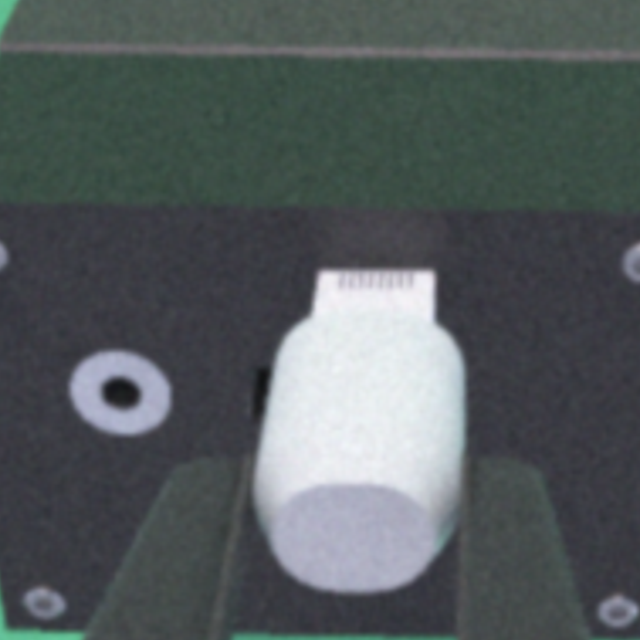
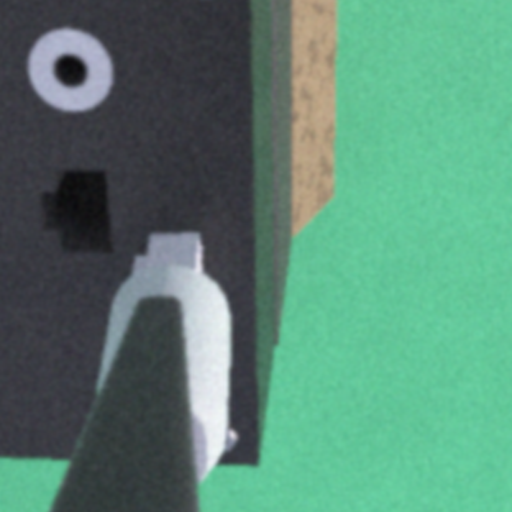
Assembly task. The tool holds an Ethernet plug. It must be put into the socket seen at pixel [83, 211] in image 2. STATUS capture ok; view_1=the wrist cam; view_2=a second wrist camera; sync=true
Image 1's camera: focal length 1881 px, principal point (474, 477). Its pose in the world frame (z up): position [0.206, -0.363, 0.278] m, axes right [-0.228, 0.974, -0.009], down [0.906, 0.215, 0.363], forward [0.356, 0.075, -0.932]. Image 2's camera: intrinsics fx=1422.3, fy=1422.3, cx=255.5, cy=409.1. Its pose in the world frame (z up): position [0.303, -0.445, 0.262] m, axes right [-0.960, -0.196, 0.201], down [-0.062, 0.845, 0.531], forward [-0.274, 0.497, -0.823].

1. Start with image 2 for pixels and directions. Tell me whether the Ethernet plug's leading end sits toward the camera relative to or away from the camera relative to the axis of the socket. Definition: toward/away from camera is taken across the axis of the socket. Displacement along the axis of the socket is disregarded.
Away
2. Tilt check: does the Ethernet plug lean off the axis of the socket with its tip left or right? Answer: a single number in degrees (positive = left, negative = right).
3.9
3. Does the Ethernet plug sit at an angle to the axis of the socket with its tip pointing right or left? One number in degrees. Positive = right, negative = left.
-3.9
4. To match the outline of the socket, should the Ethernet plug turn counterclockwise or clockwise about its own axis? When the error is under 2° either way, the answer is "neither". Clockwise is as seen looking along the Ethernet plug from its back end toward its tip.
neither
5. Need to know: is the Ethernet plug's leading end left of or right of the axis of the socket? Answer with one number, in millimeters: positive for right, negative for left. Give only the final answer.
14.6
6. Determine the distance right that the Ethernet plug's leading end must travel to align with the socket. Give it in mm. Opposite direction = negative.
-14.6
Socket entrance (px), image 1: (302, 396)
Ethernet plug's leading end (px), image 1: (377, 300)
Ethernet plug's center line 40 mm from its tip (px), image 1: (355, 519)
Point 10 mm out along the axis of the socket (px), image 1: (294, 451)
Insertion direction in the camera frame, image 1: [0.01, -0.61, 0.79]
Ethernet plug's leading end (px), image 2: (177, 271)
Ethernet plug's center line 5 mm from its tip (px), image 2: (175, 288)
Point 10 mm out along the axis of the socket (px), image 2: (69, 245)
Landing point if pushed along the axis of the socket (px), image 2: (178, 269)
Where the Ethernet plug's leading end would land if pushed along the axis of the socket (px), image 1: (378, 298)
